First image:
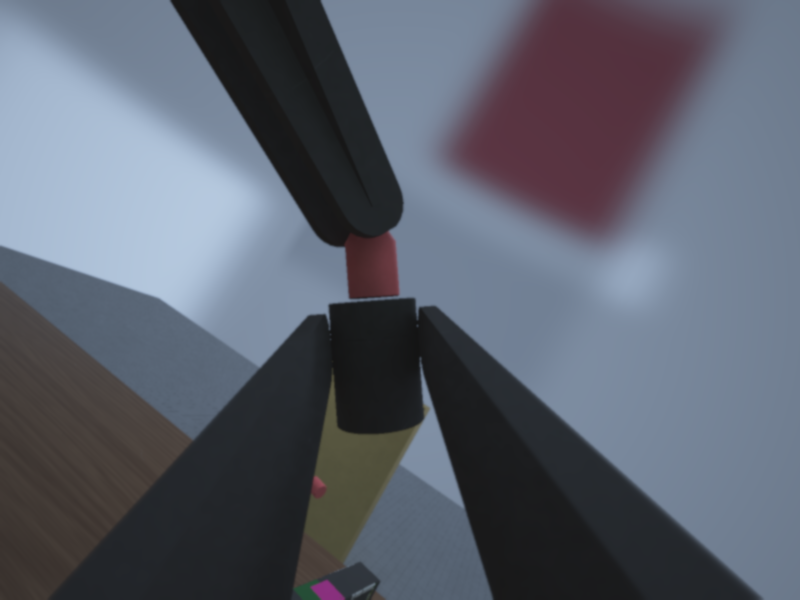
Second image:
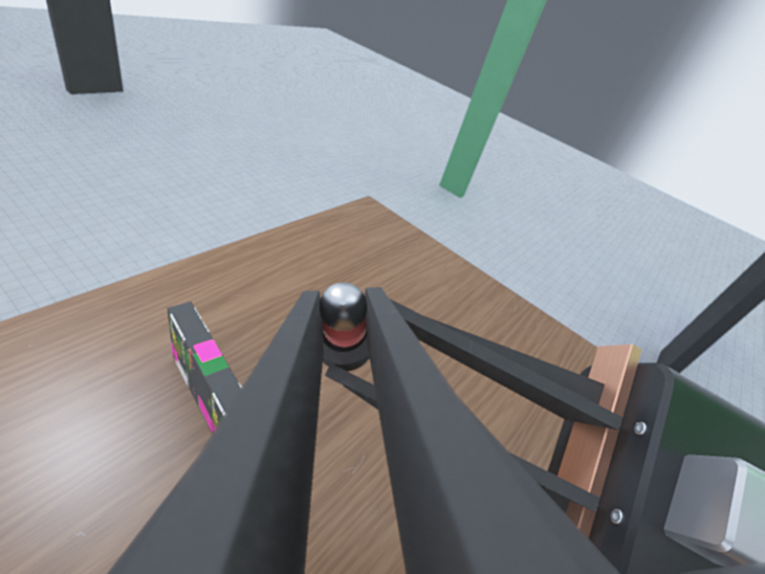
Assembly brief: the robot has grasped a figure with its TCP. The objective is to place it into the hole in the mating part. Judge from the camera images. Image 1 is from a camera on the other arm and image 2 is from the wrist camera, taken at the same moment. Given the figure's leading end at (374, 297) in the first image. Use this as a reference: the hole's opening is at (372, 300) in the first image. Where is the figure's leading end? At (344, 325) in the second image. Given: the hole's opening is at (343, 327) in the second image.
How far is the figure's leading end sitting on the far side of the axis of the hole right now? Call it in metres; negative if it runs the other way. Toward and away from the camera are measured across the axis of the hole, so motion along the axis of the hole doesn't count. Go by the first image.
-0.0001
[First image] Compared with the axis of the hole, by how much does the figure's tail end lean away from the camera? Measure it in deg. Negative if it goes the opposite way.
0
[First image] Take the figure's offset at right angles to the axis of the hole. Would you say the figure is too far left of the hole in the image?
No
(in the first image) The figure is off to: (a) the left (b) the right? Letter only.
b
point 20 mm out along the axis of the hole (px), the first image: (367, 235)
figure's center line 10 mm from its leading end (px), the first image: (371, 265)
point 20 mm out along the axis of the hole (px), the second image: (342, 316)
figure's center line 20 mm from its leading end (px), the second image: (343, 313)
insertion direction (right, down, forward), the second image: [-0.07, 0.27, 0.96]
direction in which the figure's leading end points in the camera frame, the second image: [-0.07, 0.27, 0.96]
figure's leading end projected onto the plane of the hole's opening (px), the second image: (344, 325)
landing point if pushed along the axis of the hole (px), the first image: (374, 300)
